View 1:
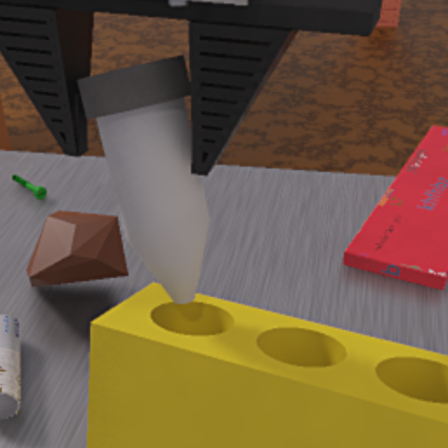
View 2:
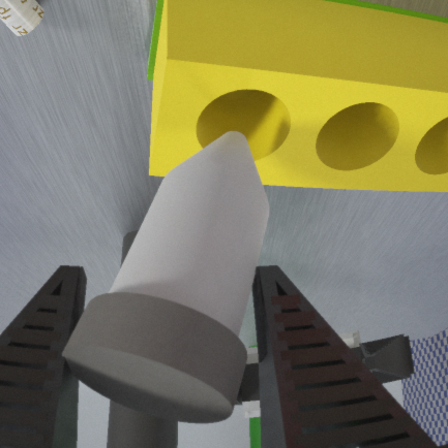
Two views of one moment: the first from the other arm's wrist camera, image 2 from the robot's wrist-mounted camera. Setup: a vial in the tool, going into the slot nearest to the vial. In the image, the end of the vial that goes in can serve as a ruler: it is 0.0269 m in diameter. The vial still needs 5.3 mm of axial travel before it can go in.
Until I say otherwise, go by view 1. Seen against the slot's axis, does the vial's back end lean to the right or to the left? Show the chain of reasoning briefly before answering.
Tip at (184, 300)
50 mm back along its center line: (148, 146)
If it were straight, that would be at (197, 144)
The difference has a component of 49.5 px to the left
At about 3.35 px/mm, that's 49.5 / 3.35 = 14.8 mm
Its back end leans asin(14.8 / 50) = 17° that way, so its tip points to the right
Answer: left
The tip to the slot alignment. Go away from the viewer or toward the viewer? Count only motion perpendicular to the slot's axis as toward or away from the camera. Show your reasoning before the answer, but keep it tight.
View 1: tip at (184, 300), slot at (192, 317)
View 2: tip at (234, 140), slot at (243, 128)
Let g be the gap along the axis, d the offset away from view 1's camera, and s the offset to the right in view 1
s ≈ -3.0 mm
In view 1 it looks 5.2 mm out along the axis: 0.91 g + 0.4 d = 5.2
In view 2 it looks 2.8 mm out along the axis: 0.65 g - 0.76 d - 0.02 s = 2.8
Solving: g = 5.3 mm, d = 0.9 mm
Answer: toward
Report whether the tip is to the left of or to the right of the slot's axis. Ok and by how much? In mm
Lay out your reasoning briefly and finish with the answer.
Tip at (184, 300), slot at (192, 317)
Gap along the axis ≈ 5.3 mm
Pushed straight in, it lands at (183, 315)
Its miss has a component of 9.3 px to the left
Scale that way ≈ 3.09 px/mm
Offset = 9.3 / 3.09 = 3.0 mm
Answer: left, 3.0 mm
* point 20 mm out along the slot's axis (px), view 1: (197, 259)
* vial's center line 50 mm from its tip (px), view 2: (182, 291)
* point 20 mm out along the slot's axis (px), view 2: (253, 178)
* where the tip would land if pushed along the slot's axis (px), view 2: (232, 128)
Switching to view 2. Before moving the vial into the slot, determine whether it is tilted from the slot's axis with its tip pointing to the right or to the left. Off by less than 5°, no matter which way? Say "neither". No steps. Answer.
right
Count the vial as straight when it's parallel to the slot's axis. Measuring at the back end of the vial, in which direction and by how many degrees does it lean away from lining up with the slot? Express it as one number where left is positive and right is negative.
+17°
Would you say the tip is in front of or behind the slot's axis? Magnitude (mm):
in front, 0.8 mm
